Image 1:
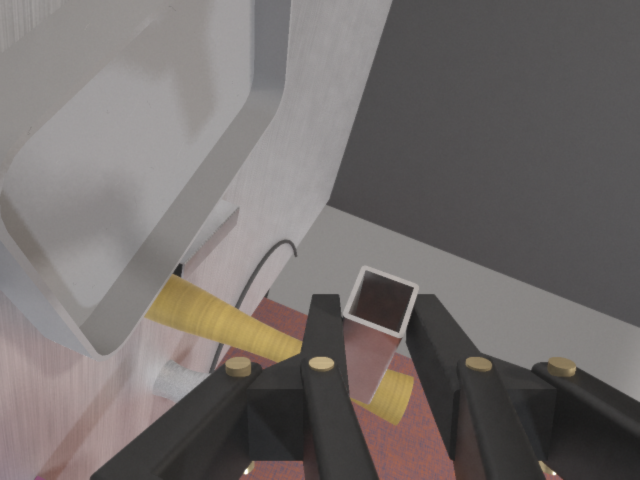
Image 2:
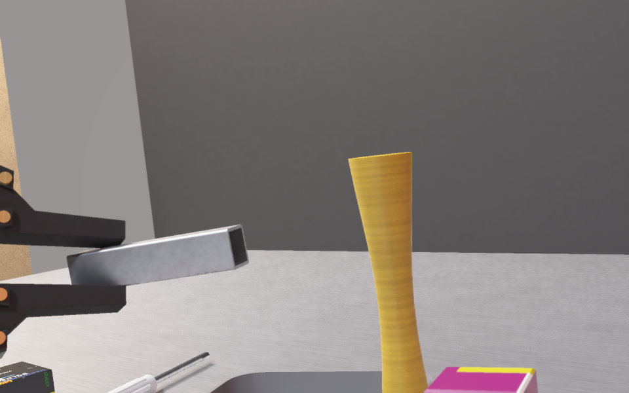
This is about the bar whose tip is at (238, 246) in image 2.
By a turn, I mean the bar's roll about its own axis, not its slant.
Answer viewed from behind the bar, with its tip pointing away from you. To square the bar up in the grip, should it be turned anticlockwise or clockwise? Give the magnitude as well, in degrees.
anticlockwise, 22°
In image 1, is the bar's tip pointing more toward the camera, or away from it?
away
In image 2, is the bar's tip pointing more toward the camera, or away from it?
toward
